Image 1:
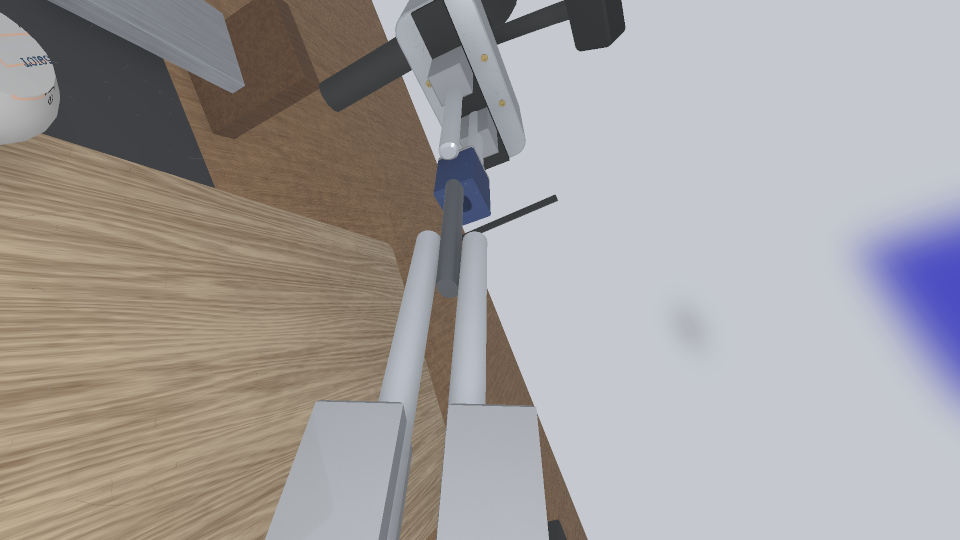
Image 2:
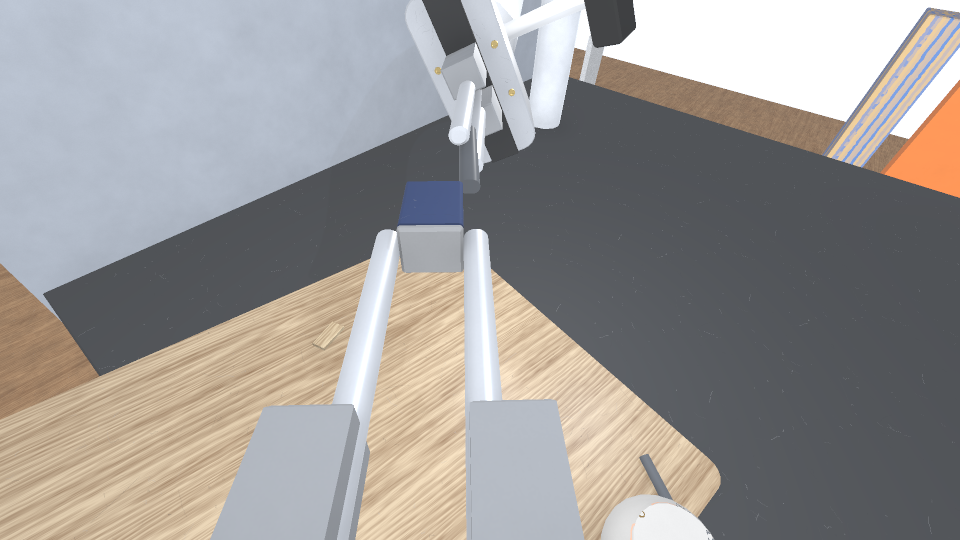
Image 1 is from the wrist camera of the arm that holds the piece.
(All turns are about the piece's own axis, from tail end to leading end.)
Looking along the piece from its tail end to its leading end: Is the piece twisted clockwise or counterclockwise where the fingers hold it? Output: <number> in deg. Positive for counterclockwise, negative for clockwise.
24

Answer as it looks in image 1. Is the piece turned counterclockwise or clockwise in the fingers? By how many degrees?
counterclockwise, 24°

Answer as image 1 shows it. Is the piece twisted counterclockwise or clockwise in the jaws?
counterclockwise
